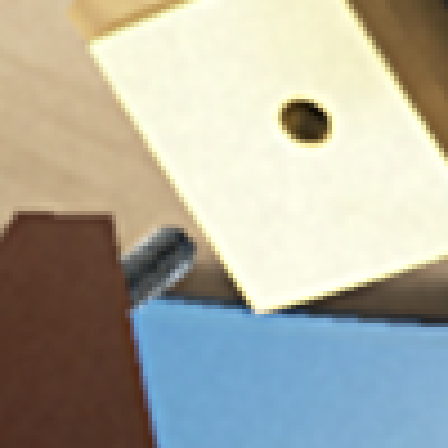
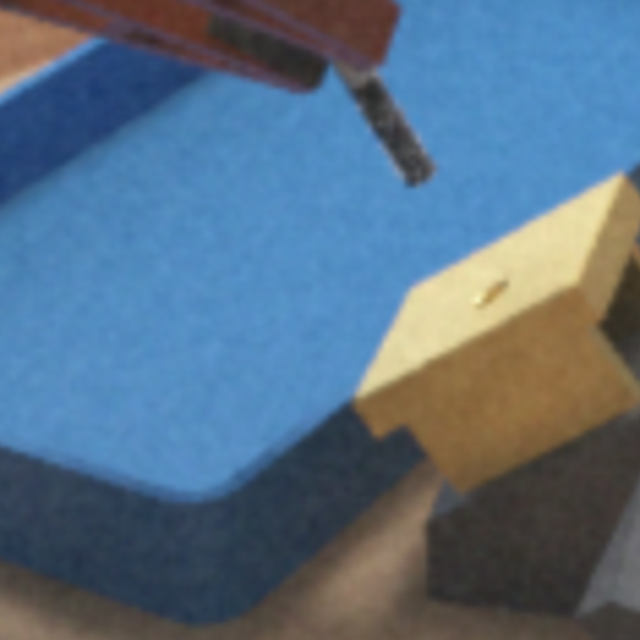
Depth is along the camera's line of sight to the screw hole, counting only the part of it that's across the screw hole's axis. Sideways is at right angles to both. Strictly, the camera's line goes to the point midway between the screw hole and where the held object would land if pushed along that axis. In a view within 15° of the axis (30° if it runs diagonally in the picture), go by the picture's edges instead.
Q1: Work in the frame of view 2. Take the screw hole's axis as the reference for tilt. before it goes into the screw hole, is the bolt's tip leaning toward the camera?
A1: no
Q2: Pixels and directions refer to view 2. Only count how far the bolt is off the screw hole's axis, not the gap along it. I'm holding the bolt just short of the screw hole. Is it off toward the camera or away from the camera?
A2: It's off away from the camera.
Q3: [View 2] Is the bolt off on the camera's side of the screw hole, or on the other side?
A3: the other side
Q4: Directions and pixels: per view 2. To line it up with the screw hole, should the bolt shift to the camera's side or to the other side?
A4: the camera's side
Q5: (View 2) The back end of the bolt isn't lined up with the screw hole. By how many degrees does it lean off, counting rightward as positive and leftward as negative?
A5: +3.9°
